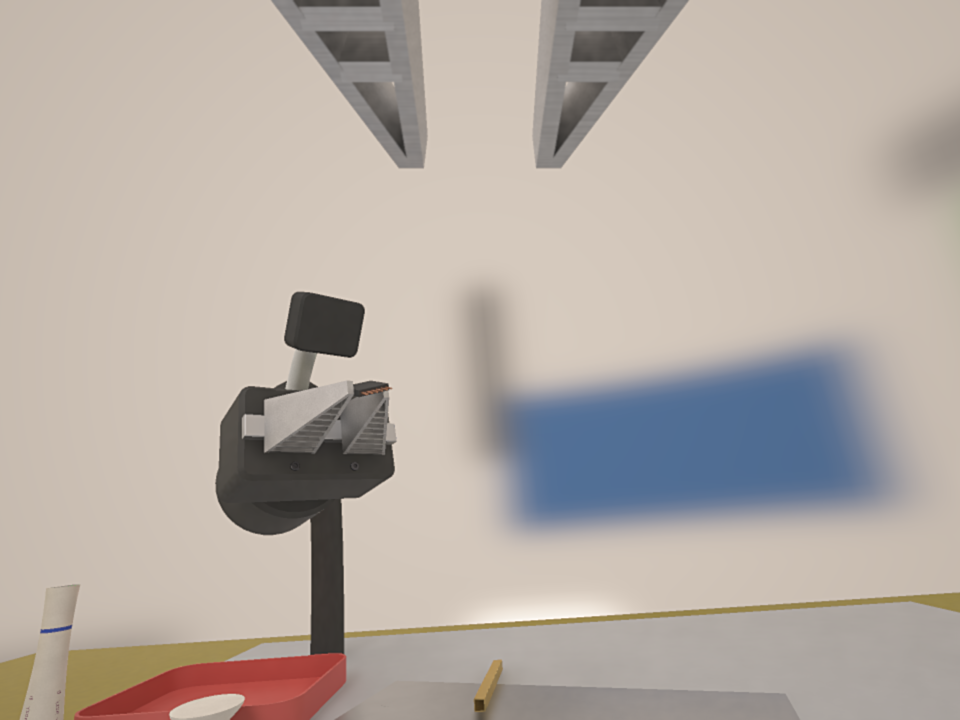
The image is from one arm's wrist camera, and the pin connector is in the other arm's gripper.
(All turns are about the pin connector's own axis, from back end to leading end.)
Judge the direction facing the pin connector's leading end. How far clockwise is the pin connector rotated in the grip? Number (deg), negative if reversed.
-18
